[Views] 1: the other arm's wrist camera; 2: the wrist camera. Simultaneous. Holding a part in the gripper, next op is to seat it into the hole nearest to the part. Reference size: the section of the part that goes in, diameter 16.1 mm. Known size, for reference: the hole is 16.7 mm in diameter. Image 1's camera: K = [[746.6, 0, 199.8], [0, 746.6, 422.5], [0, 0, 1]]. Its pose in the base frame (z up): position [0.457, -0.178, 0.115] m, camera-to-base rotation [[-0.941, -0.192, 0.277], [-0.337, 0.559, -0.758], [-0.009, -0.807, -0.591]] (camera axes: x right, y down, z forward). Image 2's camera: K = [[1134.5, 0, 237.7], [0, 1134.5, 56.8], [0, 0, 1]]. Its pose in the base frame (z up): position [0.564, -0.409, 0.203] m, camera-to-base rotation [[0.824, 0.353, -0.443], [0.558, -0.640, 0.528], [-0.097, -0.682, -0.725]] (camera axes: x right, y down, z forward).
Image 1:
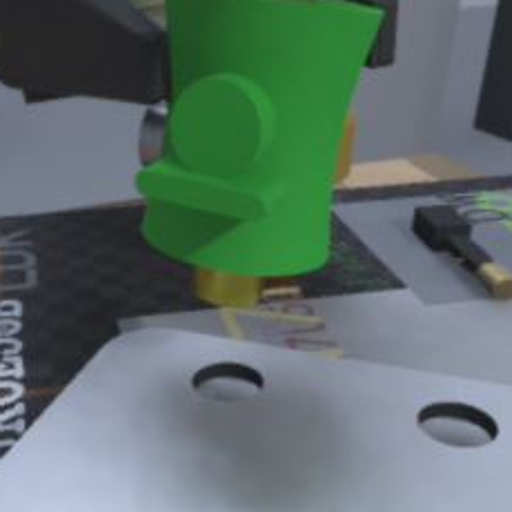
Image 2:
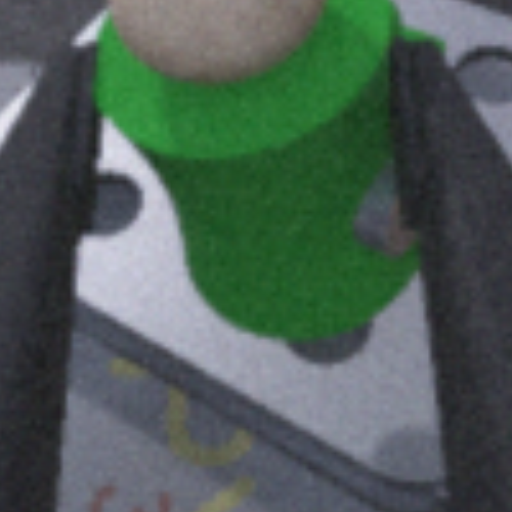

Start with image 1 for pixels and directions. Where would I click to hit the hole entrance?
(227, 380)
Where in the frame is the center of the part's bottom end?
(226, 292)
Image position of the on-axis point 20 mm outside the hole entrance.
(228, 305)
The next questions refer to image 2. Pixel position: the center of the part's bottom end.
(319, 267)
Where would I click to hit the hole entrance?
(325, 322)
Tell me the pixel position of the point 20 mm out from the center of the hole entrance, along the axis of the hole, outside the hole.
(320, 262)
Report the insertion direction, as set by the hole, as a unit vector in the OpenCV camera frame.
[0.10, 0.68, 0.72]
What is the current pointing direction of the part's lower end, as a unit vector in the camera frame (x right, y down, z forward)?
[0.24, 0.66, 0.72]
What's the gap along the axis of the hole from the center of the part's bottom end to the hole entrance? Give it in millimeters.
22.1 mm
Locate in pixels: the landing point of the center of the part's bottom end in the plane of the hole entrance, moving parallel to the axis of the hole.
(325, 333)
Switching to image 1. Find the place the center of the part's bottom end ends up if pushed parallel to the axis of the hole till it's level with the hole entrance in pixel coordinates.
(225, 375)
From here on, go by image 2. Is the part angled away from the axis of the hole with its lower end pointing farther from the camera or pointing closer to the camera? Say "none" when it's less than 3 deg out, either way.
none
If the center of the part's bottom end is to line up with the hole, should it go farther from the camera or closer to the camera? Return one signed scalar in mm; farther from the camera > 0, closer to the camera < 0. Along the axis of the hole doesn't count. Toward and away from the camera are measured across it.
2.4
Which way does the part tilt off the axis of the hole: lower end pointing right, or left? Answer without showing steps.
right
